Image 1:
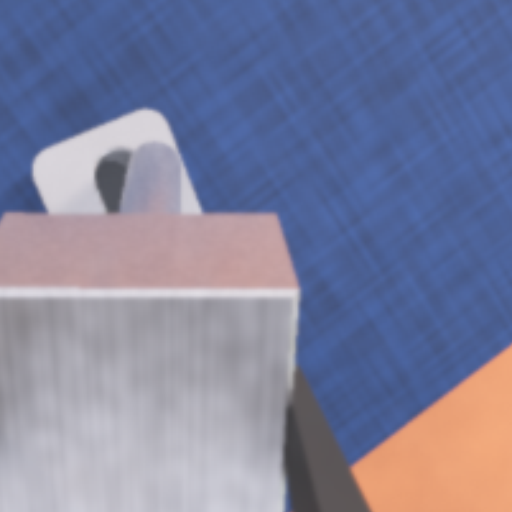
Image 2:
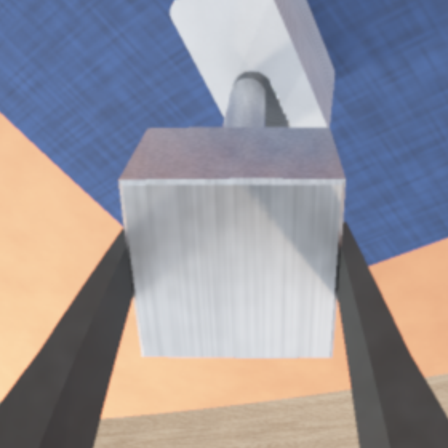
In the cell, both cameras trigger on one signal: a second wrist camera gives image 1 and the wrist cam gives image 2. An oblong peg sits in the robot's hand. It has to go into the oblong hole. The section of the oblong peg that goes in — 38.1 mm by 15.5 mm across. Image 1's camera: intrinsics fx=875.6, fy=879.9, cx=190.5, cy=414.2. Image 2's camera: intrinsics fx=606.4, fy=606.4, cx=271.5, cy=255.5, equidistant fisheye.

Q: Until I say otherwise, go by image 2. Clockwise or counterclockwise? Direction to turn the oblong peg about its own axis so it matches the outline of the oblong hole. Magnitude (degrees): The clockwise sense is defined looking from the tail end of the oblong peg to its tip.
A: 21 degrees counterclockwise
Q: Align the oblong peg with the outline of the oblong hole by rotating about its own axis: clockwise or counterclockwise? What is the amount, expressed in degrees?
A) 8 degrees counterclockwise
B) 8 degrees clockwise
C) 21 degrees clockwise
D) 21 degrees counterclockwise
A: D
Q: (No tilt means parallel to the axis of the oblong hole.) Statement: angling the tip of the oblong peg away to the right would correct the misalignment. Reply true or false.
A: true
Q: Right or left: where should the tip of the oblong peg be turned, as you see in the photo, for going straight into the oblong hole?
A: right
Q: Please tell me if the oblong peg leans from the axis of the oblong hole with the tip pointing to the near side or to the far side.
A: far side
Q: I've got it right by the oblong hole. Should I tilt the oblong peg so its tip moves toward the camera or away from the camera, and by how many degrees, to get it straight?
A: Tip toward the camera, 19°
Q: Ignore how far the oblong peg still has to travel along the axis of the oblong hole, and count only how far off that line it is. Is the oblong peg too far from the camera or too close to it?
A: Too far from the camera, by 3.0 mm.
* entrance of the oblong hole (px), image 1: [135, 211]
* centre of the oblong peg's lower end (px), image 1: [155, 205]
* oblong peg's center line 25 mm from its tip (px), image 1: [153, 231]
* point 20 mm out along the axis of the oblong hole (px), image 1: [140, 210]
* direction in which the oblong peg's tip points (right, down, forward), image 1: [-0.01, -0.50, 0.87]
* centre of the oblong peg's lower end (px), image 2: [247, 119]
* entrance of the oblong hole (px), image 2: [262, 107]
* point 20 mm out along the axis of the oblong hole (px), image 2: [255, 132]
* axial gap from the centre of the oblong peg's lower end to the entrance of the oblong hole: 7.5 mm
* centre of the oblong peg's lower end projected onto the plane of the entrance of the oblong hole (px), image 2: [250, 109]
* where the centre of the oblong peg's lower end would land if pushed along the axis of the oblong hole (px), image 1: [152, 205]
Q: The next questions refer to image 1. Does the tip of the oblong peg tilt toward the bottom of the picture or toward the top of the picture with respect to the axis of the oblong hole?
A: up
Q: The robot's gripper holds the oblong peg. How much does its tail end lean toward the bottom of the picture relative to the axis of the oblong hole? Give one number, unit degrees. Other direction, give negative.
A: +18
